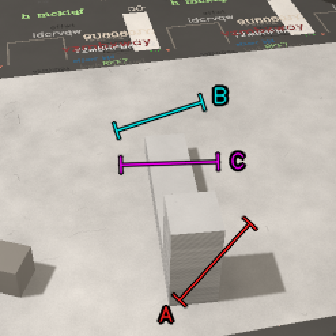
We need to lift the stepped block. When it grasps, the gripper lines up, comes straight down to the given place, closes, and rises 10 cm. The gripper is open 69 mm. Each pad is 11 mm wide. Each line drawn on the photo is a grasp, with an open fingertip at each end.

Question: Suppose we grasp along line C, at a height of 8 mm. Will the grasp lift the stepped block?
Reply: Yes
